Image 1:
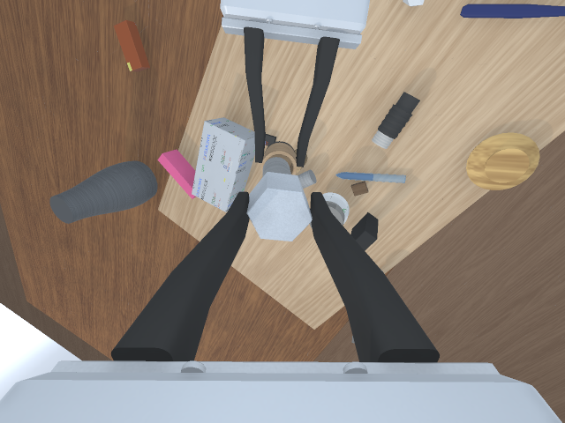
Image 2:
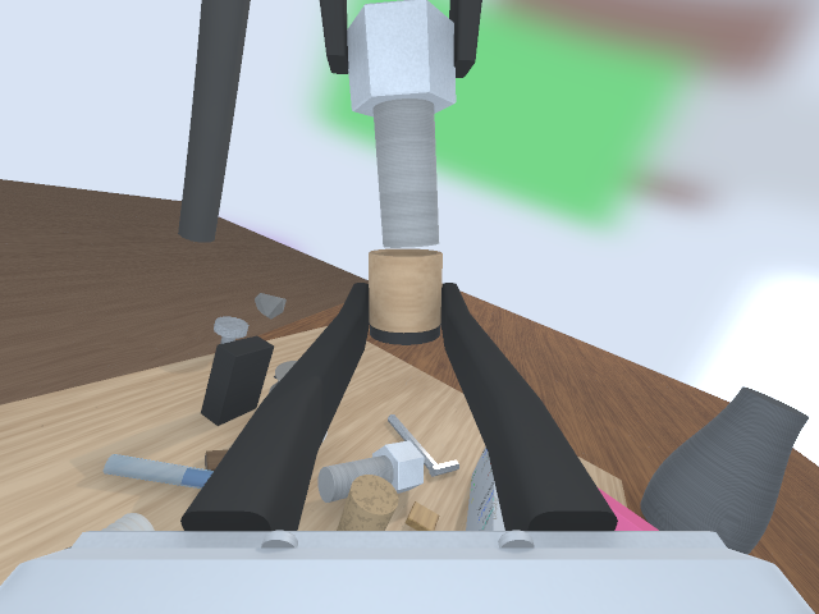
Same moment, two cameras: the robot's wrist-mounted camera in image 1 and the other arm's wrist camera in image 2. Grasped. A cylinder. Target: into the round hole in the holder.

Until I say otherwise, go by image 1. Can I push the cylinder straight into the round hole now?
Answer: No. Tilt the cylinder's tail end 4 deg left, pivoting on its leading end. Shift the cylinder 2.0 mm right. Then push it straight in.
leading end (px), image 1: (276, 170)
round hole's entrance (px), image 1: (279, 168)
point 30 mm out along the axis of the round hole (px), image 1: (277, 183)
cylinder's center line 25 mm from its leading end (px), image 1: (277, 183)
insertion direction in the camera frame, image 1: [0.01, -0.48, 0.88]
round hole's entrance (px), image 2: (405, 252)
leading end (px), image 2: (411, 244)
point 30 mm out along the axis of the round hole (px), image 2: (406, 167)
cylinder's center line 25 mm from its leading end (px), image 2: (407, 174)
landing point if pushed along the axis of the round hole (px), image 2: (411, 252)
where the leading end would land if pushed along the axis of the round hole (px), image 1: (276, 169)
